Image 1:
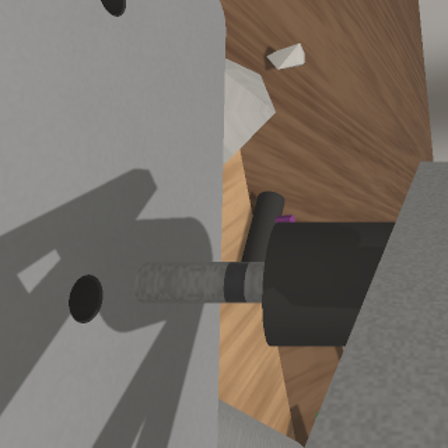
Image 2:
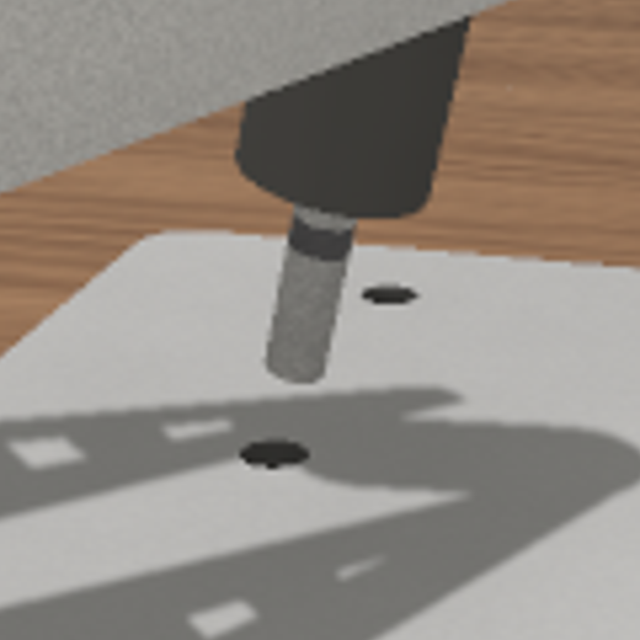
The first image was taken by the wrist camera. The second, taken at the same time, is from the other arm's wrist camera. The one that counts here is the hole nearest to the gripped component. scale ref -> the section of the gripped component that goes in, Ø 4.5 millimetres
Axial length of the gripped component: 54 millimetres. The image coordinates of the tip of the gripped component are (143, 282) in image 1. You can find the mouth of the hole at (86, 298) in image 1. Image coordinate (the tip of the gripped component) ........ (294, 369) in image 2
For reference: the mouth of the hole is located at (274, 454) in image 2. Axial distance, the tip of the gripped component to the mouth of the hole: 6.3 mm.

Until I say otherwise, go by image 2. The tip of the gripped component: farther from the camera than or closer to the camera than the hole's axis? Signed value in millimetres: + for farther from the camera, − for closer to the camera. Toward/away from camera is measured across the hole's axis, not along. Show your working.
Image 2: tip at (294, 369), hole at (274, 454)
Image 1: tip at (143, 282), hole at (86, 298)
Let g be the gap along the axis, d the offset away from image 2's camera, and s the offset to the right in image 2
s ≈ 1.6 mm
In image 2 it looks 6.2 mm out along the axis: 0.92 g + 0.39 d = 6.2
In image 1 it looks -1.4 mm across the axis (down is positive): -0.96 d - 0.27 s = -1.4
Solving: g = 6.3 mm, d = 1.0 mm
Answer: 1.0

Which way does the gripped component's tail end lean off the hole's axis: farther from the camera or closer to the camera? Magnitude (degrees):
closer, 7 degrees

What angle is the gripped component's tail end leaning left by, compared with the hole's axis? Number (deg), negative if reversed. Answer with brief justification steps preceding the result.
Tip at (294, 369)
20 mm back along its center line: (346, 111)
If it were straight, that would be at (289, 95)
The difference has a component of 55.2 px right
At about 14.64 px/mm, that's 55.2 / 14.64 = 3.8 mm
Its tail end leans asin(3.8 / 20) = 11° that way, so its tip points left
Answer: -11

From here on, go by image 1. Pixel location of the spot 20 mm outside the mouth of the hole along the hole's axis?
(247, 286)

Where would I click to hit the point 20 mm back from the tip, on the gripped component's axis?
(316, 282)

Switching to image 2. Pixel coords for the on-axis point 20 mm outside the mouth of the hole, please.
(268, 189)

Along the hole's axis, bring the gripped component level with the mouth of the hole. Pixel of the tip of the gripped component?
(295, 448)

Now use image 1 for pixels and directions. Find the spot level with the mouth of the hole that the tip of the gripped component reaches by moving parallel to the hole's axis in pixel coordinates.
(95, 285)

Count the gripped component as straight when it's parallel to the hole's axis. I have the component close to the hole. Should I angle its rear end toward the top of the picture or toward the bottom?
Top

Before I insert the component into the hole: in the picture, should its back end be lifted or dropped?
Lifted

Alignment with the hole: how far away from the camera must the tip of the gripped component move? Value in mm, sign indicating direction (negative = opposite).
-1.3
